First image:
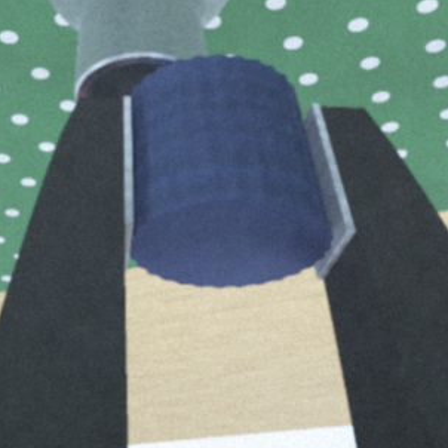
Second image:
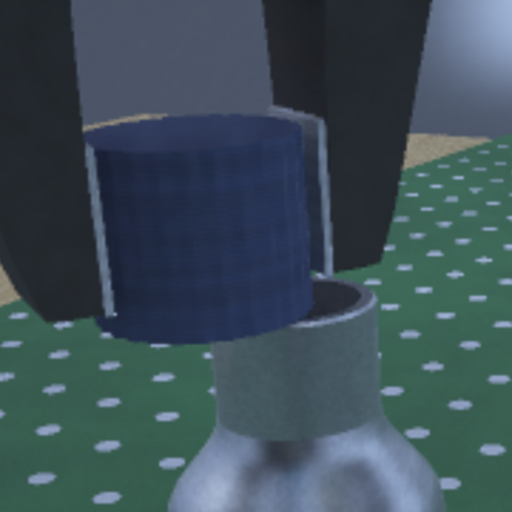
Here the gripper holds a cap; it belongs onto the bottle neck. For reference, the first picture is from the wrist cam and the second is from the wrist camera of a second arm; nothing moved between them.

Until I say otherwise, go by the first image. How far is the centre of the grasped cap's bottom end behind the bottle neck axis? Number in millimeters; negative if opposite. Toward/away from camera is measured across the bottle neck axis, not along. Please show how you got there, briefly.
The first image: leading end at [210, 108], bottle neck at [142, 98]
The second image: leading end at [205, 309], bottle neck at [291, 298]
Let g be the gap along the axis, d the offset away from the first image's camera, and s the offset to the right in the first image
s ≈ 11.4 mm
In the first image it looks 1.9 mm out along the axis: 0.81 g + 0.58 d - 0.04 s = 1.9
In the second image it looks -11.7 mm across the axis (right is positive): -0.54 d - 0.84 s = -11.7
Solving: g = 0.1 mm, d = 3.9 mm
=> 3.9

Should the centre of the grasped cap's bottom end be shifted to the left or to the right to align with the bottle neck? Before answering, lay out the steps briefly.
Leading end at [210, 108], bottle neck at [142, 98]
Gap along the axis ≈ 0.1 mm
Pushed straight on, it lands at [210, 108]
Its miss has a component of 66.6 px to the right
Scale that way ≈ 5.83 px/mm
Offset = 66.6 / 5.83 = 11.4 mm
=> left
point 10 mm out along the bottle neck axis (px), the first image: [144, 151]
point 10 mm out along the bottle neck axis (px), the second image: [286, 228]
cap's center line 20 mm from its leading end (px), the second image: [191, 162]
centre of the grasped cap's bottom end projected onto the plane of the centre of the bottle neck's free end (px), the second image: [205, 310]
